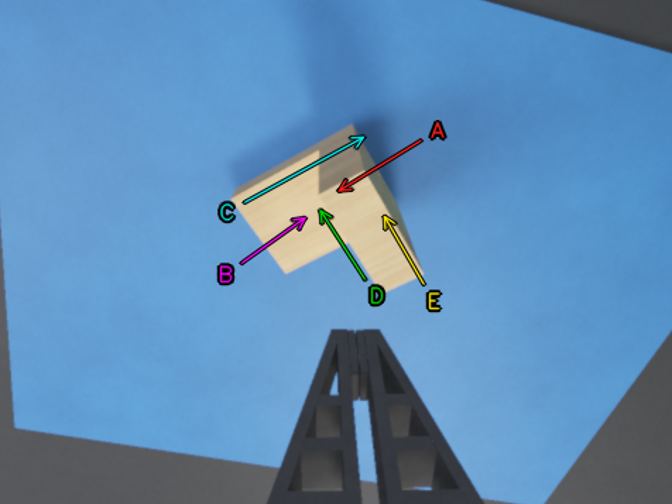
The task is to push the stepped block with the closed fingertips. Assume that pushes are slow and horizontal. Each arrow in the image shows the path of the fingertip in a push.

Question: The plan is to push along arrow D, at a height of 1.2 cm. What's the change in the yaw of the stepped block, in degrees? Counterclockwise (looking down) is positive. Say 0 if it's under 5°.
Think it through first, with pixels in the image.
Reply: The push goes from (365, 279) to (320, 210).
In the image, it goes mostly up.
The center of mass is at (341, 204). Projected to the push's height, it's at (340, 193).
The push's line passes left of the center of mass.
Pushing up, left of the center of mass, turns it clockwise.
Answer: -28
